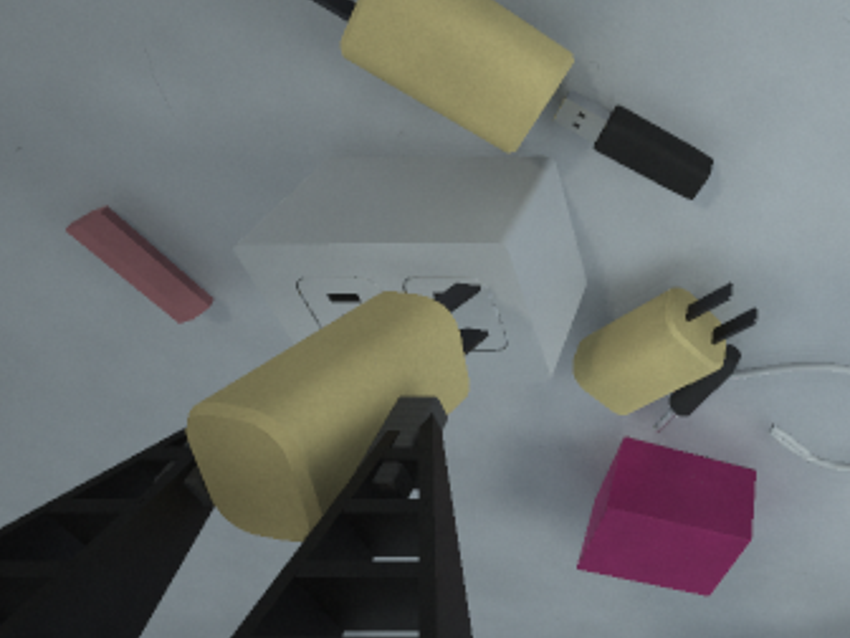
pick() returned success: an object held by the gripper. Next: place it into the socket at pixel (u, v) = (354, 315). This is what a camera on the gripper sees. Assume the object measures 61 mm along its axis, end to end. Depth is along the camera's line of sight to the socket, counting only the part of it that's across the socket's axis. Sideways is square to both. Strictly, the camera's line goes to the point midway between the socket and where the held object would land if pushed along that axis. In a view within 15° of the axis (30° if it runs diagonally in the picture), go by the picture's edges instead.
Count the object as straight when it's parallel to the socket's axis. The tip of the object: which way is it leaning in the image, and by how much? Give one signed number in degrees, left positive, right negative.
-18°
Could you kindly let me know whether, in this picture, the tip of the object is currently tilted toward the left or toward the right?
The tip is tilted toward the right.
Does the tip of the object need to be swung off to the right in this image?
No.
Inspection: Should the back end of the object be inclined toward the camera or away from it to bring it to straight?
The back end should be inclined 4° away from the camera.
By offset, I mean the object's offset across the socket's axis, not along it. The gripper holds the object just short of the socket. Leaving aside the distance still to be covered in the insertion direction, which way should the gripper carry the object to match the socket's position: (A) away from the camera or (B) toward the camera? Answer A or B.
A
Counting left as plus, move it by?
22.7 mm
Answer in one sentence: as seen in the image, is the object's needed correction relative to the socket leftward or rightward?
Its needed correction is leftward.
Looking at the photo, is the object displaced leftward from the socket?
No
